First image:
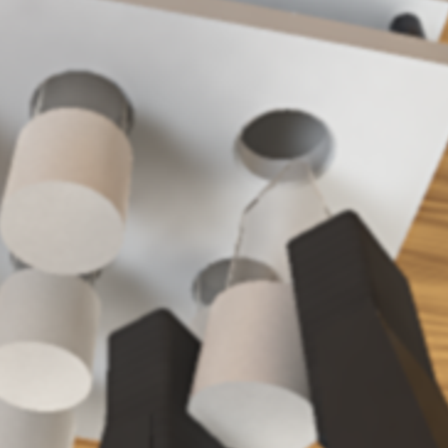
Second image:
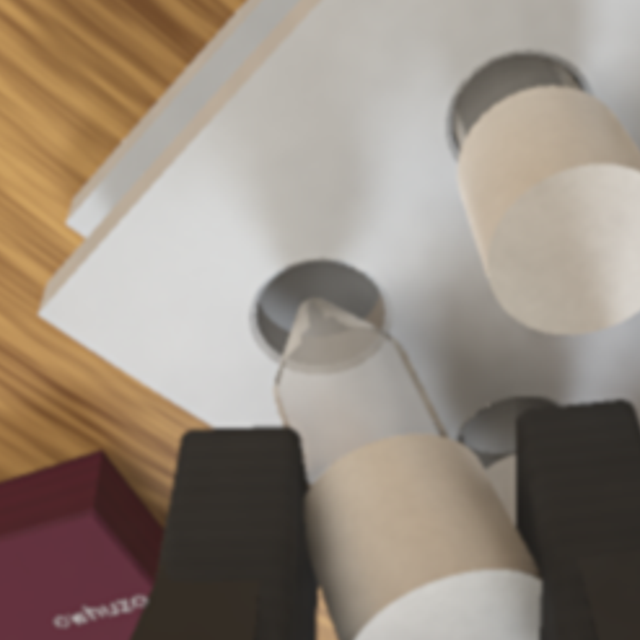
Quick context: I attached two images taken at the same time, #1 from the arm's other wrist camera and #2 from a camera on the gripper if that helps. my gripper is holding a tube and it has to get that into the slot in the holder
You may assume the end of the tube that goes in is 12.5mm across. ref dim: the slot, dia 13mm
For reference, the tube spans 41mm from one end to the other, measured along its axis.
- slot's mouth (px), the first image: (284, 149)
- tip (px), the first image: (298, 168)
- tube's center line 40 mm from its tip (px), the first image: (256, 411)
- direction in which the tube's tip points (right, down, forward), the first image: [0.19, -0.63, 0.75]
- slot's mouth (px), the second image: (321, 318)
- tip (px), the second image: (313, 311)
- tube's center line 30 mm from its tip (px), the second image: (405, 531)
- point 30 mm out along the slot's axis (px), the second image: (341, 538)
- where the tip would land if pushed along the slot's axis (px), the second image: (313, 299)
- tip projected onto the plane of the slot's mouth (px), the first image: (297, 159)
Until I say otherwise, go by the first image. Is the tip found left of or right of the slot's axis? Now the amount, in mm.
right, 2 mm
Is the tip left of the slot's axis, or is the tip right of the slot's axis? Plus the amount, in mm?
right, 2 mm
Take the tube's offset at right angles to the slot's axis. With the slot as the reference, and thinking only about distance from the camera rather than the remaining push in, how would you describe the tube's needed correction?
Closer to the camera
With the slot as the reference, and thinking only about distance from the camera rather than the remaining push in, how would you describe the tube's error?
Further from the camera than the target
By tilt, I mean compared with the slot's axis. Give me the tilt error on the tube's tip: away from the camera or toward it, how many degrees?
Toward the camera, 3°
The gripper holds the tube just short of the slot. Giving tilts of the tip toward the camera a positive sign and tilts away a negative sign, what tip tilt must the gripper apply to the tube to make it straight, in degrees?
-3°
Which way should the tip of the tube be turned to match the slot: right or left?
Left
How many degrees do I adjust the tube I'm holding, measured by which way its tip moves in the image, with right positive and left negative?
-10°
